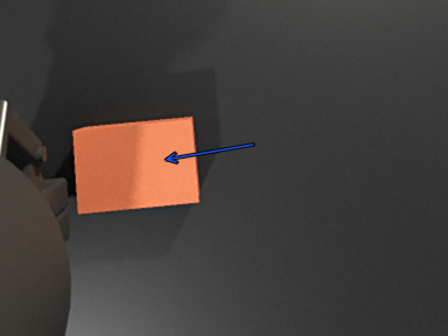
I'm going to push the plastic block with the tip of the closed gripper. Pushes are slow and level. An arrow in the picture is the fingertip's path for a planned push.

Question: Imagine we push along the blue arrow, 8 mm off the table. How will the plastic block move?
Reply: It slides along with almost no turn.
